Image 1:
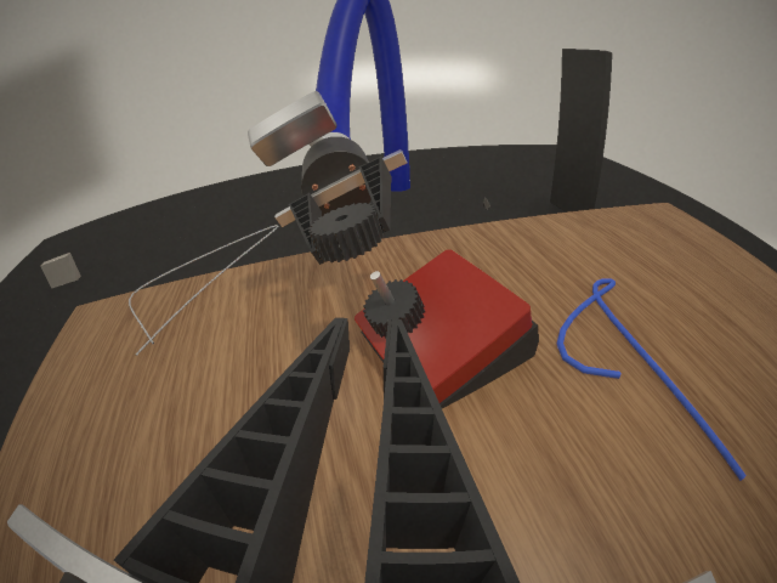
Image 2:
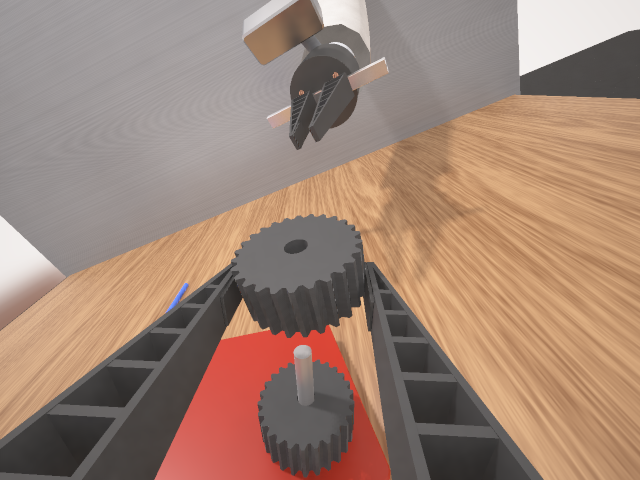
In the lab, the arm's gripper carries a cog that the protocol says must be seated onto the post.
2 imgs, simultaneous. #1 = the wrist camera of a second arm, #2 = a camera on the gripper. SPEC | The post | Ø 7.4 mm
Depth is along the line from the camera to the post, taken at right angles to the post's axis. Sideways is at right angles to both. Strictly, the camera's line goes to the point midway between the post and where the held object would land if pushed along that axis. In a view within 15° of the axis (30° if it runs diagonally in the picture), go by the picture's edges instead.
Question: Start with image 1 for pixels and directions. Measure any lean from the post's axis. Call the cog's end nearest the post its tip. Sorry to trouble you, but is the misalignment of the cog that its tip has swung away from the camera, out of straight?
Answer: No
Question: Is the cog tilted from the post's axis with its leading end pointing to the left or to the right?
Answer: Left
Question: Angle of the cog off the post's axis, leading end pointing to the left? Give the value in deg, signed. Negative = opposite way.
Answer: 9
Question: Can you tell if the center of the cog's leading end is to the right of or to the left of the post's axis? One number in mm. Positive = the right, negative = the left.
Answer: -3.3
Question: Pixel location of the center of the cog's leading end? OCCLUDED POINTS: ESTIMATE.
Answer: [351, 243]
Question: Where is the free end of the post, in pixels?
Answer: [375, 275]
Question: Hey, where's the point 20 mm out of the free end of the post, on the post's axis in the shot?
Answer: [363, 254]
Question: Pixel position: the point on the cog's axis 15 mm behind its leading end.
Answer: [343, 222]
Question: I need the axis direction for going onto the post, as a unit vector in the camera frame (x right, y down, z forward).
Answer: [0.36, 0.65, 0.66]
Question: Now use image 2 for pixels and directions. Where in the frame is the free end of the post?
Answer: [302, 351]
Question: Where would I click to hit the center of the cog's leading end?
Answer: [306, 287]
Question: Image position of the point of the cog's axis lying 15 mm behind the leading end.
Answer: [298, 254]
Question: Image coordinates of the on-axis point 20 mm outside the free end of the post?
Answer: [299, 312]
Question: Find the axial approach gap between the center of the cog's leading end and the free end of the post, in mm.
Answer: 31.2 mm
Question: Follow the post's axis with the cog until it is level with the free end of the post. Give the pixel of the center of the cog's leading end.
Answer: [310, 351]
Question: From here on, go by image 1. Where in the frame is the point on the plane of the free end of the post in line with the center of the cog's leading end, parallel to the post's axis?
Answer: [370, 277]
